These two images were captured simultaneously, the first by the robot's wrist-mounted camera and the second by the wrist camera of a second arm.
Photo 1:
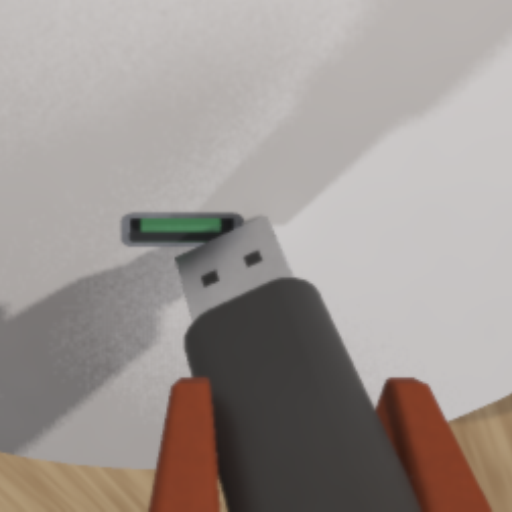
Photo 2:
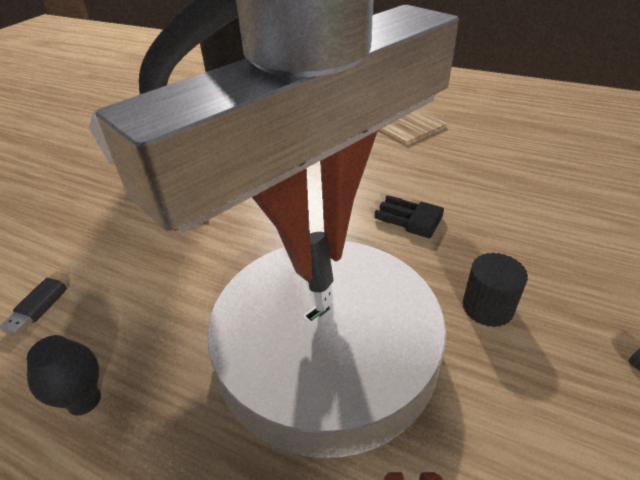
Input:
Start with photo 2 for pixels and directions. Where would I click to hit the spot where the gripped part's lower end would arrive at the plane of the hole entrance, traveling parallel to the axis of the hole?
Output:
(325, 307)

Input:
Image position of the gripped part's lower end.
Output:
(325, 305)

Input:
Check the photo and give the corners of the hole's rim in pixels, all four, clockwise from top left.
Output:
(305, 316), (322, 303), (328, 308), (311, 321)

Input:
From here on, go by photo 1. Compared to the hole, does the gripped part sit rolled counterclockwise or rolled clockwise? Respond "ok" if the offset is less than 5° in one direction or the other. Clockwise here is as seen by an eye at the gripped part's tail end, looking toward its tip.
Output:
Counterclockwise

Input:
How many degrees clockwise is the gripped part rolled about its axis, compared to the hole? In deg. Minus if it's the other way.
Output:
-23

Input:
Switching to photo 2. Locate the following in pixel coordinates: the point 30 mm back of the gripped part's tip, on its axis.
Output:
(316, 254)

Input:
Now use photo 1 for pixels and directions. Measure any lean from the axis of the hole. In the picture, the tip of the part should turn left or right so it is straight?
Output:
right

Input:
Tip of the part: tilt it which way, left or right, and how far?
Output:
9° to the right

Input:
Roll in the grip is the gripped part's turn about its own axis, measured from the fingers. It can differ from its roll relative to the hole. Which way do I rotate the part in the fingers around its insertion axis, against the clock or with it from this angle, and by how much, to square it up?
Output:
With the clock, 24°

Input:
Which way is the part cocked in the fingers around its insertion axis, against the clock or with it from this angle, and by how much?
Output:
Against the clock, 24°

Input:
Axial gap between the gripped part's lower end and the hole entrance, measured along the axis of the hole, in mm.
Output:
2.0 mm

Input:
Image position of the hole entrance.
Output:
(181, 229)

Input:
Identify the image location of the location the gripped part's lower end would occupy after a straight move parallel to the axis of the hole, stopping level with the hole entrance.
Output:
(224, 233)

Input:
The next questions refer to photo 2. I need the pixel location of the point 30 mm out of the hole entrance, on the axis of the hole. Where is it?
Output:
(314, 272)

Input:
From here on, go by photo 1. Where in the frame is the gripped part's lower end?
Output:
(226, 248)

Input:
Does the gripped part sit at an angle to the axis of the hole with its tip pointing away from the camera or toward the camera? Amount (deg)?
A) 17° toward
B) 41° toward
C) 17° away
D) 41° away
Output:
C

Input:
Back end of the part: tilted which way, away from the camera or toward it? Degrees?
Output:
Toward the camera, 17°

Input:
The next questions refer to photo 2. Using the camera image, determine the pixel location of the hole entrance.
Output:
(317, 312)

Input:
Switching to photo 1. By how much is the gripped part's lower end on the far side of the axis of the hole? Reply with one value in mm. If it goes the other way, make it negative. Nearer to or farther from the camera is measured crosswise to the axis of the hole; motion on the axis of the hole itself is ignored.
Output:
1.4

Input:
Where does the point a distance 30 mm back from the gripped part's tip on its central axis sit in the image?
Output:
(310, 478)
